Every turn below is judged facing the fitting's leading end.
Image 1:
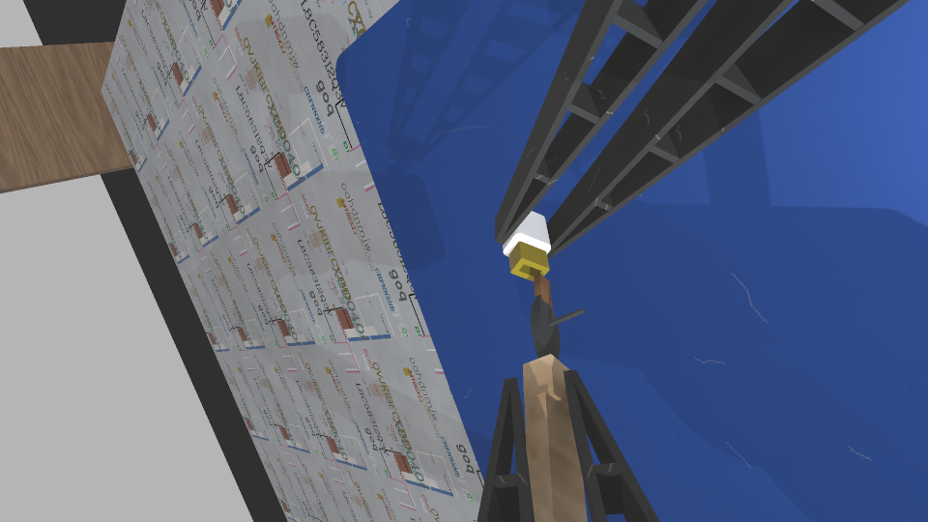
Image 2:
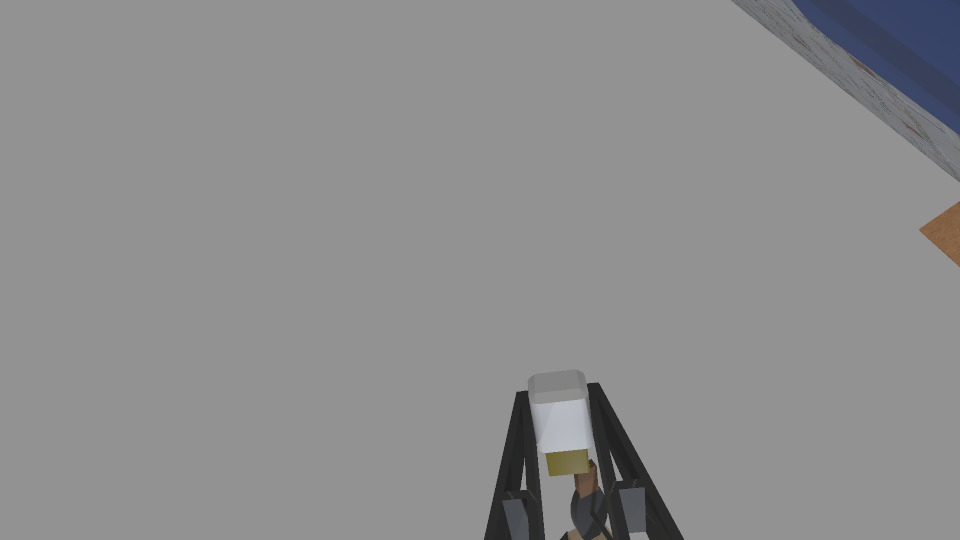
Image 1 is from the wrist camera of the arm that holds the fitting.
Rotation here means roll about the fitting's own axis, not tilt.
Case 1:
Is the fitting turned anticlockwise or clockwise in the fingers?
Clockwise

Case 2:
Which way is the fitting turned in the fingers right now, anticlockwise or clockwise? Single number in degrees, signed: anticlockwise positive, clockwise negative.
-29
